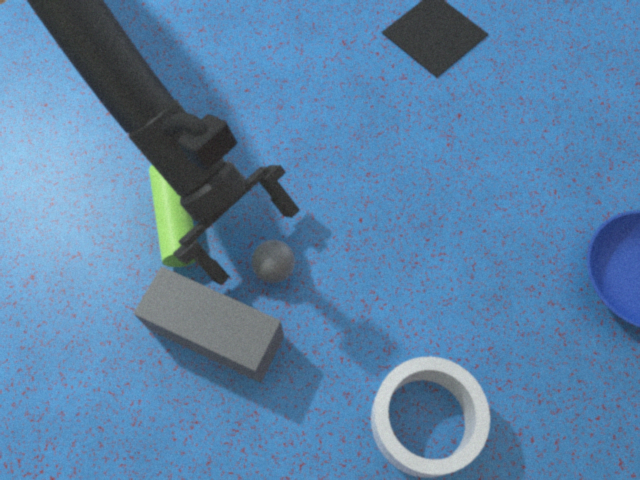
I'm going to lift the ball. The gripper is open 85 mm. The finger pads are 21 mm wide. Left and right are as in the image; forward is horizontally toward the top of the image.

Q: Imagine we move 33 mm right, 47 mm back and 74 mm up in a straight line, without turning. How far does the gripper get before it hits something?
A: All the way
